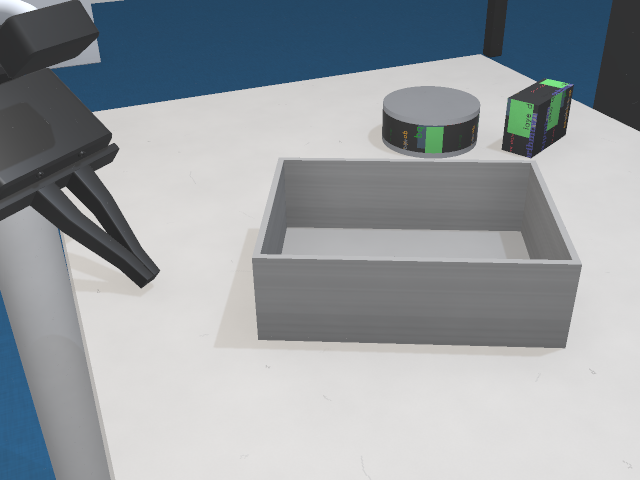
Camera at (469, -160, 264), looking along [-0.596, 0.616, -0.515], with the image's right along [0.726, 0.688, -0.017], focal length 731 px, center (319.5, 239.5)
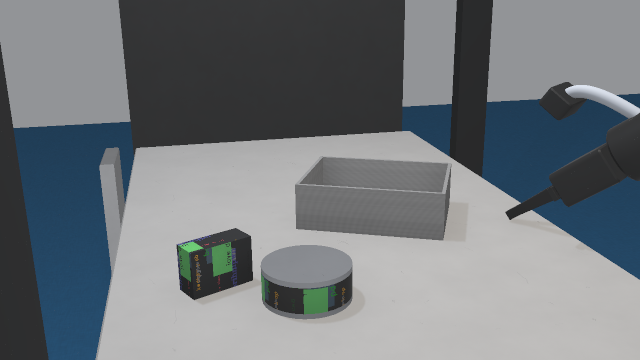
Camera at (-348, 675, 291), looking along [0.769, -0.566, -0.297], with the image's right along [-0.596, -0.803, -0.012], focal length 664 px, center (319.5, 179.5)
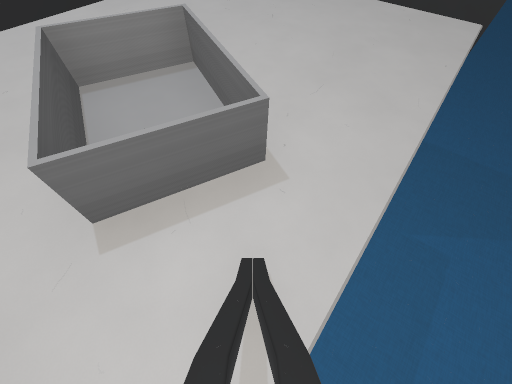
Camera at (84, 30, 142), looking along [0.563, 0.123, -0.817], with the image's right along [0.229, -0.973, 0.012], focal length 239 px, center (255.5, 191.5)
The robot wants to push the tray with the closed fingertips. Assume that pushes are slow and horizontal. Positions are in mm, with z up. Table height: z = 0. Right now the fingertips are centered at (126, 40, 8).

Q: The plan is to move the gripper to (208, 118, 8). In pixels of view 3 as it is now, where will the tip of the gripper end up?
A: (182, 143)

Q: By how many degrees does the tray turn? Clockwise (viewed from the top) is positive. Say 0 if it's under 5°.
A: 0

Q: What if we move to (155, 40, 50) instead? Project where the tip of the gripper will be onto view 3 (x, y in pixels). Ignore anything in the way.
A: (267, 179)

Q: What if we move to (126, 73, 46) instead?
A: (182, 222)

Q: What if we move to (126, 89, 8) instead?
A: (171, 247)

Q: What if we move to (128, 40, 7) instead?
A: (253, 263)
